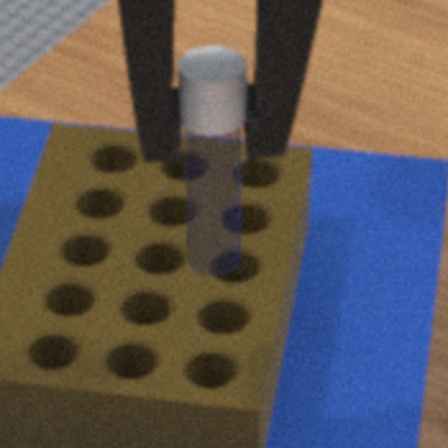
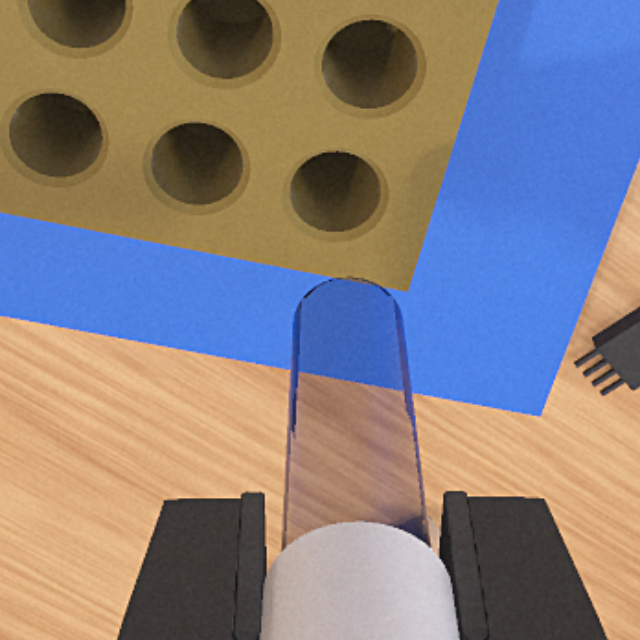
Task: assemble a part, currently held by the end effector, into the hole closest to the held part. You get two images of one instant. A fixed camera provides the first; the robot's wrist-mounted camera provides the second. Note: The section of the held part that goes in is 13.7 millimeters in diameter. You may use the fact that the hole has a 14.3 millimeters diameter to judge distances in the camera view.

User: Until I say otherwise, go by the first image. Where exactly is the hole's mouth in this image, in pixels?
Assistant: (210, 367)
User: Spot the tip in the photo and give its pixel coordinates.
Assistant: (214, 261)
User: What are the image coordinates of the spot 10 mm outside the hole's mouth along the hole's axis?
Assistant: (211, 340)
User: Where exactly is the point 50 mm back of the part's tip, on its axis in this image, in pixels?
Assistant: (212, 97)
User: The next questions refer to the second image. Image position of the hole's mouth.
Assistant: (335, 195)
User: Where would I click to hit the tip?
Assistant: (347, 321)
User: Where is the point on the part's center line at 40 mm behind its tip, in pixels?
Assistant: (356, 560)
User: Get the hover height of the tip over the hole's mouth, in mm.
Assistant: 36.1 mm
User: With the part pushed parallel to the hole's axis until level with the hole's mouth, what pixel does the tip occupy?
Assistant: (339, 185)
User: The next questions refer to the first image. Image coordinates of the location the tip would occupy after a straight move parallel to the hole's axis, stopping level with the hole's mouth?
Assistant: (212, 362)
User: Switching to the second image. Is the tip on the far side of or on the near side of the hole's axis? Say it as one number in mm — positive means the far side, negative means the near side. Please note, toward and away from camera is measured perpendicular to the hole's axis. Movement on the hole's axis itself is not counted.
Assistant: -1.7
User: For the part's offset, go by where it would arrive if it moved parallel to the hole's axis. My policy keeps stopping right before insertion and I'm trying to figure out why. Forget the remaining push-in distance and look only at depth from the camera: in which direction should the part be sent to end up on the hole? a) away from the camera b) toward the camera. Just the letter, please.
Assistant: a
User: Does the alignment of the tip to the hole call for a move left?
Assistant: Yes
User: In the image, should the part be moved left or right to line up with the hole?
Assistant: Left
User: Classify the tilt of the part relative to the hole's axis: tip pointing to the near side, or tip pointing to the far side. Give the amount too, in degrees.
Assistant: Far side, 3°
